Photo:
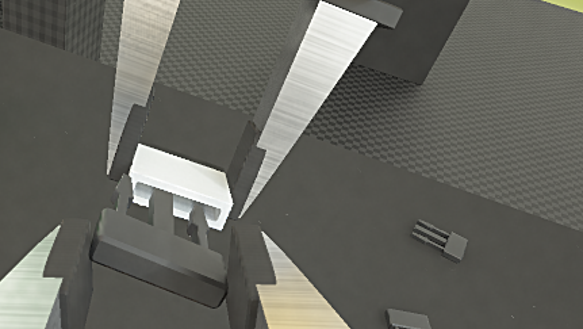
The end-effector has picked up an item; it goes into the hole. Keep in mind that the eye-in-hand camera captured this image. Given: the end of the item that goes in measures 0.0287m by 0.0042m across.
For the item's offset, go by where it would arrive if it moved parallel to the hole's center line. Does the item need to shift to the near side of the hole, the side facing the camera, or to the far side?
far

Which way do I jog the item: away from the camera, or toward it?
away

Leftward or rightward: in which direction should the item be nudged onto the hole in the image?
Rightward

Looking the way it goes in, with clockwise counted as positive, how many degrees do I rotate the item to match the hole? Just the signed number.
-5

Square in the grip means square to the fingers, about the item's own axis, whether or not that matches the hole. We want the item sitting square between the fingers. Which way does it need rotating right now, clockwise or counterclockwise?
It needs rotating counterclockwise, by 23°.

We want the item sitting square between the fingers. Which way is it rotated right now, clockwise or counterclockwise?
Right now it's rotated clockwise, by 23°.
